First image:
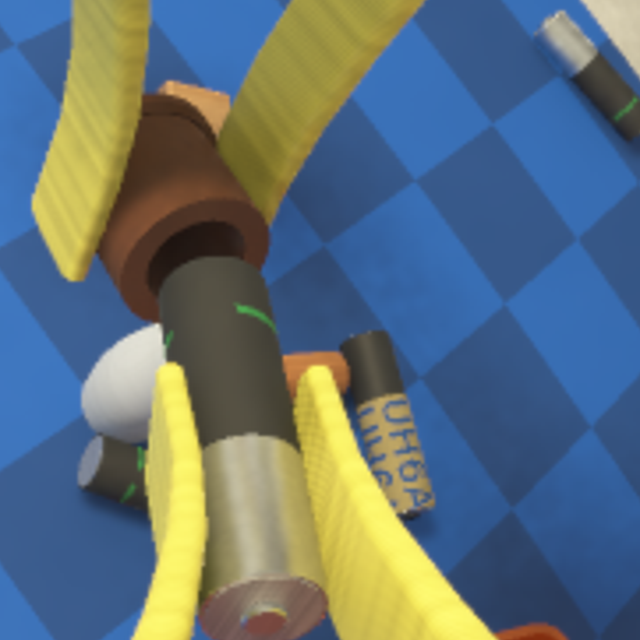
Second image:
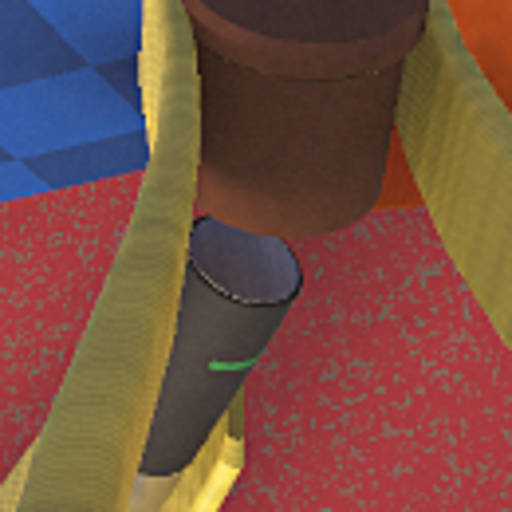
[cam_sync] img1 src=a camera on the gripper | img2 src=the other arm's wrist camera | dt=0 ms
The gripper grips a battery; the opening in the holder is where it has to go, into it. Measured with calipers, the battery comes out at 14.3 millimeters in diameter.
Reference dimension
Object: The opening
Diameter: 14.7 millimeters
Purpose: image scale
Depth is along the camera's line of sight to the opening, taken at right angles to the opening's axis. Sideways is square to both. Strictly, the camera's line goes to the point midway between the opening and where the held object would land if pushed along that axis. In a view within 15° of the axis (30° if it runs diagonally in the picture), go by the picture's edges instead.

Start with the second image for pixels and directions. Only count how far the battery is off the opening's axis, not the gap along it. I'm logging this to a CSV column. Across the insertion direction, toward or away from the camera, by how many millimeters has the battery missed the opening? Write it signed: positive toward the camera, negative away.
3
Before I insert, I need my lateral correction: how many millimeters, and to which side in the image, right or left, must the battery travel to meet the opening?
2 mm, right
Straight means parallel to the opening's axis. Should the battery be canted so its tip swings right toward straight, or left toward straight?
Left
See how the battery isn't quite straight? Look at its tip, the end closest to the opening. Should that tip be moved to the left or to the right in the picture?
Left
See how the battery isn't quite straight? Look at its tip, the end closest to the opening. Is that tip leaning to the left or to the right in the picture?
Right
